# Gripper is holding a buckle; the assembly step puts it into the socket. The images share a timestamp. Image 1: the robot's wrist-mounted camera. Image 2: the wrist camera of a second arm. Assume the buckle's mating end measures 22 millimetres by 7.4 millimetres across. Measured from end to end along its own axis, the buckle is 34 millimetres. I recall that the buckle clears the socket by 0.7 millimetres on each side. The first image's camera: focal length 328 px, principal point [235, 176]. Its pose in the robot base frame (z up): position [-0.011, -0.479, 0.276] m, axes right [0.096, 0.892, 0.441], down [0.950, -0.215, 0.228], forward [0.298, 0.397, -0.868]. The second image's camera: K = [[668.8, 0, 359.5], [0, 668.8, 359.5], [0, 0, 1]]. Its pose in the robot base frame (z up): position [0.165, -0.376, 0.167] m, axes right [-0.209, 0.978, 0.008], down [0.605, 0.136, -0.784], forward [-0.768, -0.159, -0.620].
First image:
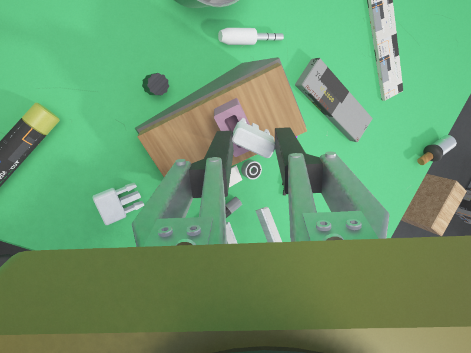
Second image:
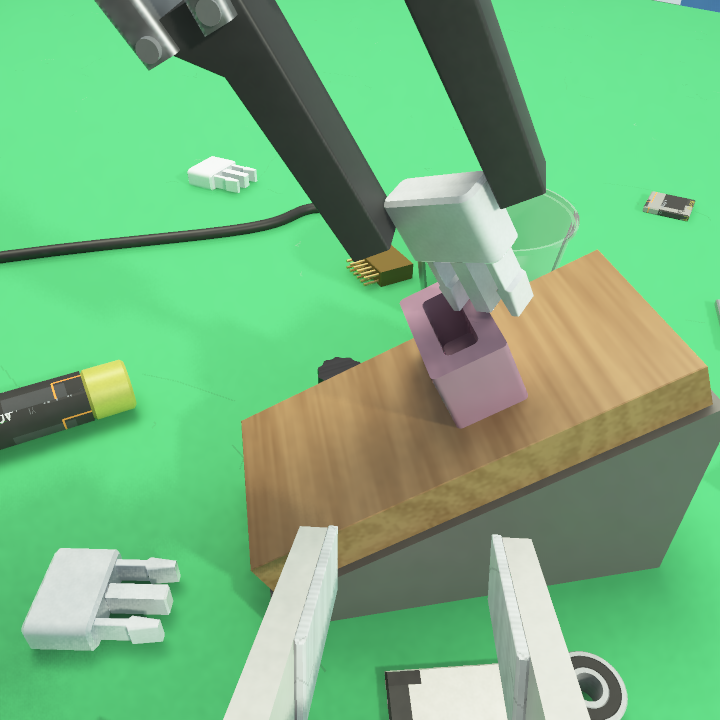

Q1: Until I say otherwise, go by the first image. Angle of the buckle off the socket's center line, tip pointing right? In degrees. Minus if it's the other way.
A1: +5

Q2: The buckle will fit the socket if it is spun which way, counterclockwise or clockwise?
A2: clockwise

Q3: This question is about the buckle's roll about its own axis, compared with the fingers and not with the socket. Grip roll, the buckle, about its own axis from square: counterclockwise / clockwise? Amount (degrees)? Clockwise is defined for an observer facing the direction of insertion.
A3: Clockwise, 29 deg

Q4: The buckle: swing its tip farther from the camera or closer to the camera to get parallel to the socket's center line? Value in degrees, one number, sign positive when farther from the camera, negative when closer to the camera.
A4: -4
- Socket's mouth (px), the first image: [236, 131]
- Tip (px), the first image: [253, 128]
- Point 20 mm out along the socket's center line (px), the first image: [238, 142]
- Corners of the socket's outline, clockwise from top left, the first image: [223, 119], [235, 114], [249, 143], [238, 148]
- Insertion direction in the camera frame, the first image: [-0.06, -0.45, 0.89]
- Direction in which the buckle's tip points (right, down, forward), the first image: [0.04, -0.40, 0.92]
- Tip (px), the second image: [492, 303]
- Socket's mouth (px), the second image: [448, 321]
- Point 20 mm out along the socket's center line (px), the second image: [419, 259]
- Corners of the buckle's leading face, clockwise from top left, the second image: [468, 290], [534, 294], [518, 316], [453, 310]
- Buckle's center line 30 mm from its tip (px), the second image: [439, 201]
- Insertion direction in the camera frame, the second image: [0.41, 0.66, 0.62]
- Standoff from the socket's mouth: 1.3 mm
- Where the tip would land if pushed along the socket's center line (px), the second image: [493, 306]
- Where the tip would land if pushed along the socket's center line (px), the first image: [253, 128]

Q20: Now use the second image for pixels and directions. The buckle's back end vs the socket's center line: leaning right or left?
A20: Left

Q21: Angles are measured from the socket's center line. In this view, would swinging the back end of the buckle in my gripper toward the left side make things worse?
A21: Yes
